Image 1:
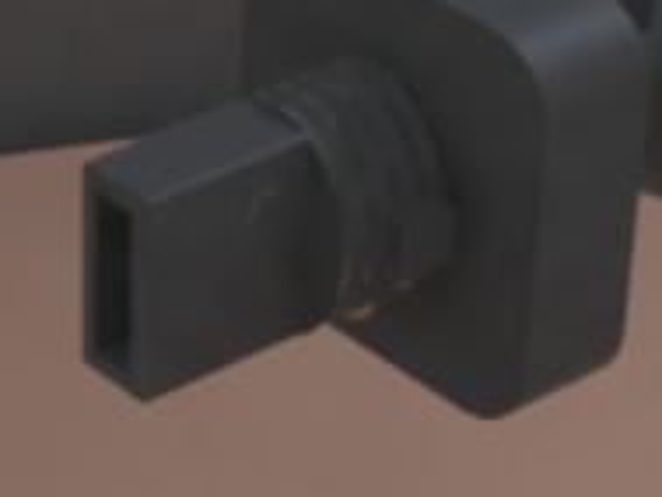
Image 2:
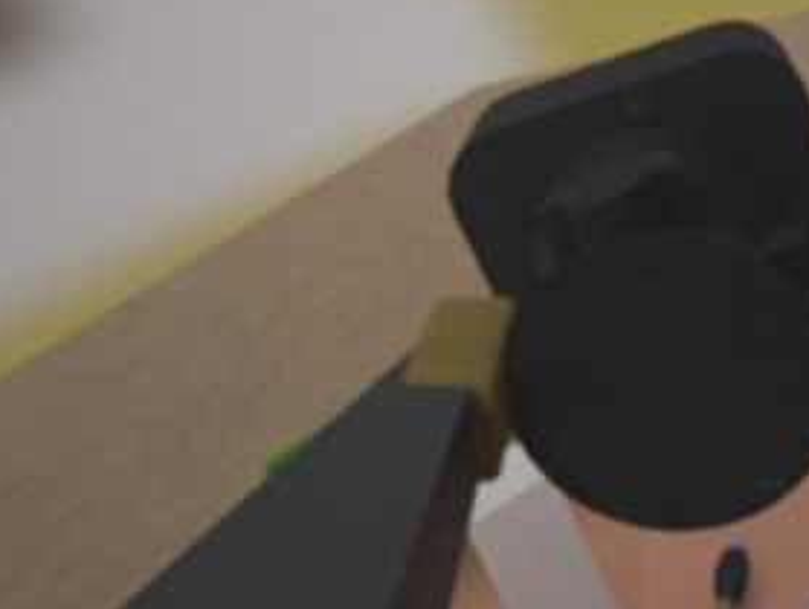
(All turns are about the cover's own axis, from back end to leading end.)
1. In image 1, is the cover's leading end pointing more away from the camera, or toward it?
Toward

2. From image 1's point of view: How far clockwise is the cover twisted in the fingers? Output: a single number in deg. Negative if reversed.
+20
